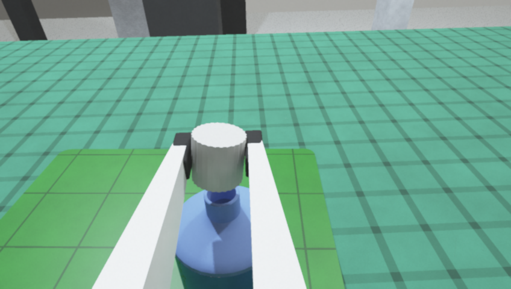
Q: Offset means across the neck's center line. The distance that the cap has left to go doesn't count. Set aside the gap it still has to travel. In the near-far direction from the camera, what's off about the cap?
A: It's too near the camera.
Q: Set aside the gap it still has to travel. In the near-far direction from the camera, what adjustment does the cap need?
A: Move it farther from the camera.
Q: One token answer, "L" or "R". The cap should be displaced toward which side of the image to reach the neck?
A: R
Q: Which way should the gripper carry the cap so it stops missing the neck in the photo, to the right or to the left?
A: It should carry it to the right.
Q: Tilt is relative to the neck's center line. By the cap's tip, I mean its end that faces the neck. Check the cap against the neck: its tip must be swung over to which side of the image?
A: Right
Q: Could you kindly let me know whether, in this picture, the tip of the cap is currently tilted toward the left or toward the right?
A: The tip is tilted toward the left.
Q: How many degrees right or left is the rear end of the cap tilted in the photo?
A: 8° right.
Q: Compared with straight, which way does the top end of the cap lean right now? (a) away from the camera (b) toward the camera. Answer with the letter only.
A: a
